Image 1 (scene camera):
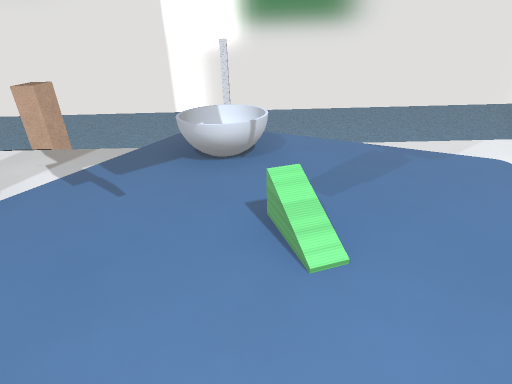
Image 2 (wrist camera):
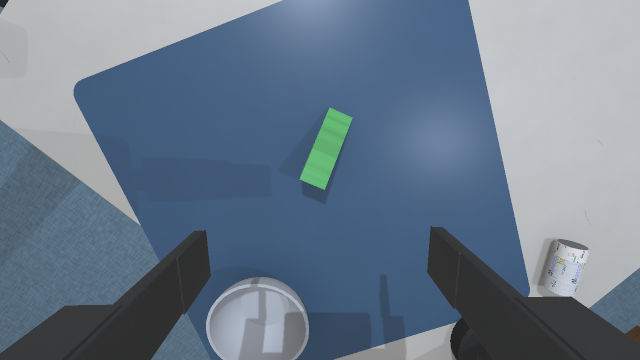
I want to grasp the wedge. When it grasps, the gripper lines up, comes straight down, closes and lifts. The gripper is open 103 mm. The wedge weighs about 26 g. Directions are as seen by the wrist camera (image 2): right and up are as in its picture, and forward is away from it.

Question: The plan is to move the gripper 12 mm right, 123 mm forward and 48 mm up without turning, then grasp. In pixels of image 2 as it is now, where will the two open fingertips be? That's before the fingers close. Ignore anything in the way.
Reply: (276, 165) and (389, 163)

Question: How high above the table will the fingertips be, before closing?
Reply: 14 mm

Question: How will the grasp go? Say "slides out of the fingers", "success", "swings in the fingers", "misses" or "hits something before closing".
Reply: success

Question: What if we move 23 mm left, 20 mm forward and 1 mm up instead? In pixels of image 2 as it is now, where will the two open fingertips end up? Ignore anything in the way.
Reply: (181, 241) and (372, 238)

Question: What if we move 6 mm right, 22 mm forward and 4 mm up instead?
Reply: (235, 234) and (423, 231)

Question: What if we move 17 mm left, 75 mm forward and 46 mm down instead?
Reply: (226, 288) and (366, 286)

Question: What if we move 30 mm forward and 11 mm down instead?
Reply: (229, 258) and (408, 255)

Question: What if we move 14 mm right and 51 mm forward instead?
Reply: (261, 232) and (419, 230)

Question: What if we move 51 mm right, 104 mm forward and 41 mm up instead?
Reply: (319, 171) and (441, 169)

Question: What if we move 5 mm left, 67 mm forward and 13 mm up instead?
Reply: (239, 210) and (385, 207)

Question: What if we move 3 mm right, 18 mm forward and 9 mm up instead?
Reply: (227, 227) and (420, 224)
